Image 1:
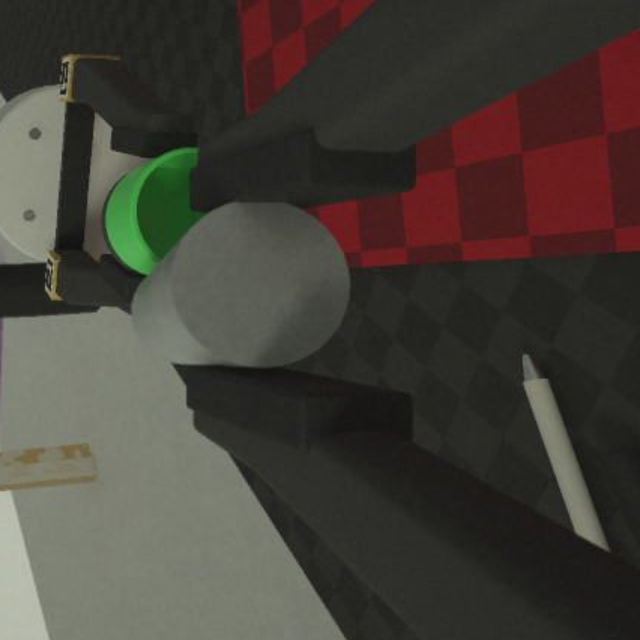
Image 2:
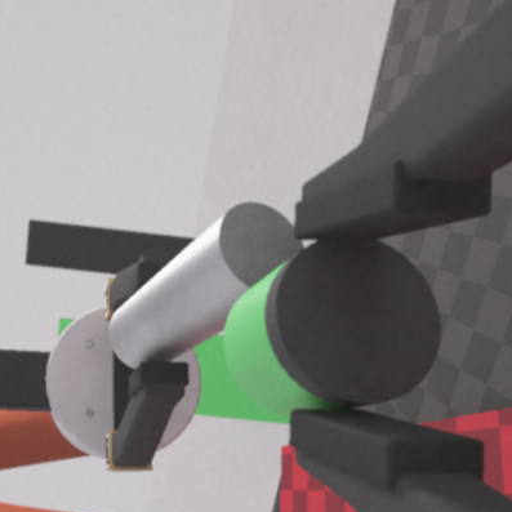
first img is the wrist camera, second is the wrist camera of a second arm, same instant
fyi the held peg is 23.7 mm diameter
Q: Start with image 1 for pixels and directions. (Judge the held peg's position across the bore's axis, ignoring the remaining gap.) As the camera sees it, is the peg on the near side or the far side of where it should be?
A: the near side
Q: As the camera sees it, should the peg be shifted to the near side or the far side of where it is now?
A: the far side
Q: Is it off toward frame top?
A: No
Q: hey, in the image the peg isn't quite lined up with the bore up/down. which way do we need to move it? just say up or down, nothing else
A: up
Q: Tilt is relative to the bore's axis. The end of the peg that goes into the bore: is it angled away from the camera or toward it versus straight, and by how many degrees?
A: Away from the camera, 12°
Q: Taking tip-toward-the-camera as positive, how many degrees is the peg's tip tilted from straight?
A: -12 degrees
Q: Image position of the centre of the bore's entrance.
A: [194, 211]
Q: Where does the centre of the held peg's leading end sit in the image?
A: [183, 313]
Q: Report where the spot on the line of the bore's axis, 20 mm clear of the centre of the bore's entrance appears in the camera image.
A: [231, 201]
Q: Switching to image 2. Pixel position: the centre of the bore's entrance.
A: [291, 346]
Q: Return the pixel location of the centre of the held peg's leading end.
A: [263, 247]
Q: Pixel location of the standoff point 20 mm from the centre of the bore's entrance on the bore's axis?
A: [255, 362]
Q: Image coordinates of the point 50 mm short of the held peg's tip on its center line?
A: [166, 318]
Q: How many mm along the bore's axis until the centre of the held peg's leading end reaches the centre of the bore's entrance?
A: 3.1 mm
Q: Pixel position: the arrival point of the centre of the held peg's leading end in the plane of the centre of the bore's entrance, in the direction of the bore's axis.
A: [268, 242]
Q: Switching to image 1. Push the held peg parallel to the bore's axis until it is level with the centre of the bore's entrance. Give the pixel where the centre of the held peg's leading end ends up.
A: [178, 312]
